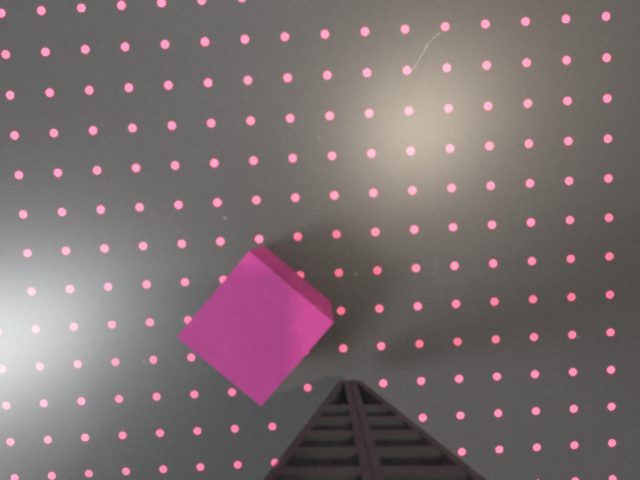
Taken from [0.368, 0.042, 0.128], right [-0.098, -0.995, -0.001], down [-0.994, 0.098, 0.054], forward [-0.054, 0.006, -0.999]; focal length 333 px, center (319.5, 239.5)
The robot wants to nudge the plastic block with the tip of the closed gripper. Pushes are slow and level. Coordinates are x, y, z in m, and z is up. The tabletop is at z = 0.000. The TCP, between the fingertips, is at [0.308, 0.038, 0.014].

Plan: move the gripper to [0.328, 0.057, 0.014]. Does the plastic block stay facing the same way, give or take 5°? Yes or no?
Yes
